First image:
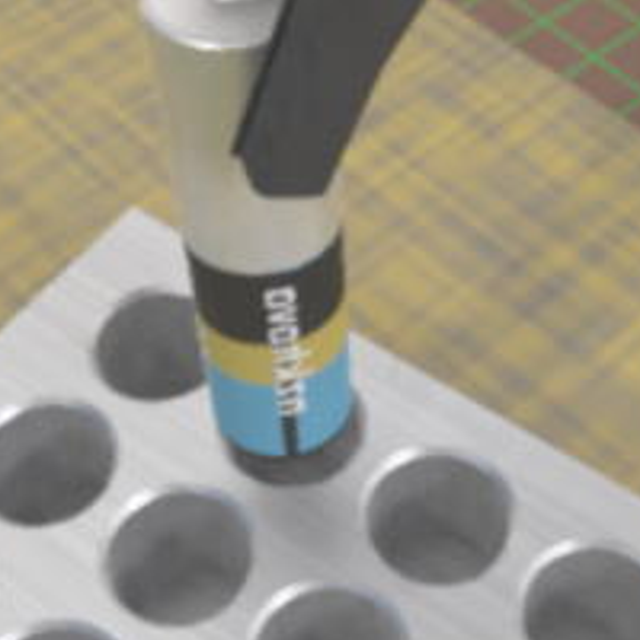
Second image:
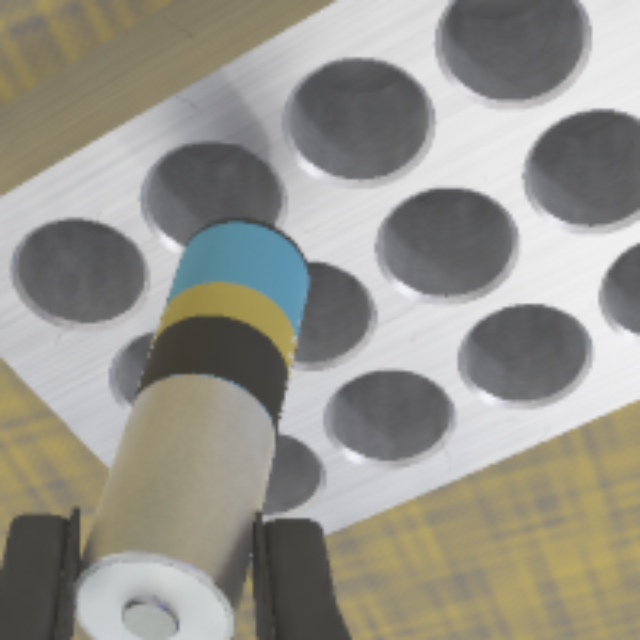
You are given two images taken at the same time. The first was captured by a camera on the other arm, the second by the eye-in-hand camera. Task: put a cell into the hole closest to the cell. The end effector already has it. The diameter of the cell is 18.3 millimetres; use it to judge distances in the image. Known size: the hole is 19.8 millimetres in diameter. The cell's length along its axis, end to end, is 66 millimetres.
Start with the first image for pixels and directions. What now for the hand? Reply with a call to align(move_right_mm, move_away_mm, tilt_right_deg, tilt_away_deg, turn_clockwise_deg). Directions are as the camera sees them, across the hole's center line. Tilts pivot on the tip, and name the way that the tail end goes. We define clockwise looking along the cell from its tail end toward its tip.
align(0.9, 5.6, 0, -6, 0)
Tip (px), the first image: (282, 406)
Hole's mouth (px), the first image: (291, 423)
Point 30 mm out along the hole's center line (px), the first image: (277, 297)
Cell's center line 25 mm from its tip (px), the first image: (267, 275)
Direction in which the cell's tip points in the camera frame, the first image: [0.05, 0.66, 0.75]
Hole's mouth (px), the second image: (213, 203)
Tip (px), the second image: (245, 270)
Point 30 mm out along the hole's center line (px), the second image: (197, 331)
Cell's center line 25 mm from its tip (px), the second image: (215, 382)
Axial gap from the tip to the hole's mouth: 13 mm
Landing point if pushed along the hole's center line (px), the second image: (250, 216)
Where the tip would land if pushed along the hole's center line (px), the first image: (289, 458)
